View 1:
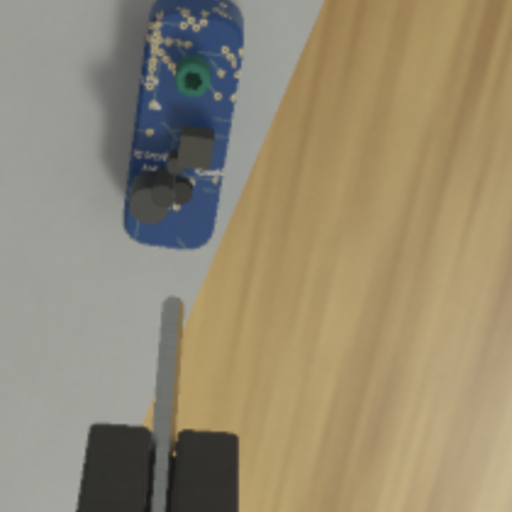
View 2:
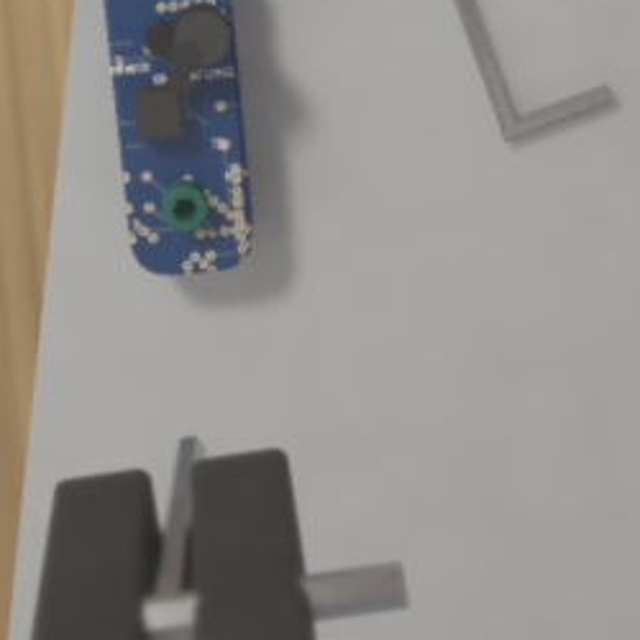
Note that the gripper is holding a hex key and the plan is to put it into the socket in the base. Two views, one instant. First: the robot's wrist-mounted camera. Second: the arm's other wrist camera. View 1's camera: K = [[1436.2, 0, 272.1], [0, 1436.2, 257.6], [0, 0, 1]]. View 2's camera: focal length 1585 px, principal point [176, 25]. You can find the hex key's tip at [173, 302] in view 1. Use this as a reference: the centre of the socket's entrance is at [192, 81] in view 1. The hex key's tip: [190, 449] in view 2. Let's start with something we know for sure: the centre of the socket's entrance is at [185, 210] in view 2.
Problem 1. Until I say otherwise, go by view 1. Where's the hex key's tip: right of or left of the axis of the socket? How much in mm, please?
0 mm
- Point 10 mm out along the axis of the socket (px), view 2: [185, 231]
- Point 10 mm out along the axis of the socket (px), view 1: [190, 102]
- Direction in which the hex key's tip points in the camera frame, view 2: [0.04, 0.02, 1.00]
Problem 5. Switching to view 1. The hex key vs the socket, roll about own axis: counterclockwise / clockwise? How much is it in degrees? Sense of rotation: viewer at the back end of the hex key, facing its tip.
Can't tell exactly from this view: somewhere between 1 degree clockwise and 29 degrees counterclockwise. I'd look again from closer, or from another side.
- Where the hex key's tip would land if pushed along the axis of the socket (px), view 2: [185, 208]
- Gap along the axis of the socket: 79 mm
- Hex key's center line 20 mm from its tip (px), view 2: [183, 509]
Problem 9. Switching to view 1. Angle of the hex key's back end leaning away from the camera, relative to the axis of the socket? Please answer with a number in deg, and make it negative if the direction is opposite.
12
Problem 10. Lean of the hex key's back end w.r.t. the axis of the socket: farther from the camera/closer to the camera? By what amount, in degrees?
12 degrees farther
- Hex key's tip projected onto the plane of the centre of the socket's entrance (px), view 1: [191, 82]
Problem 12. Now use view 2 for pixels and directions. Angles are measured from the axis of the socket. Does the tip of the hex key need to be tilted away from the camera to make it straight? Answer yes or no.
no
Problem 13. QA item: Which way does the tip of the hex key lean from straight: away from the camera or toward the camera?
The tip leans 11° away from the camera.
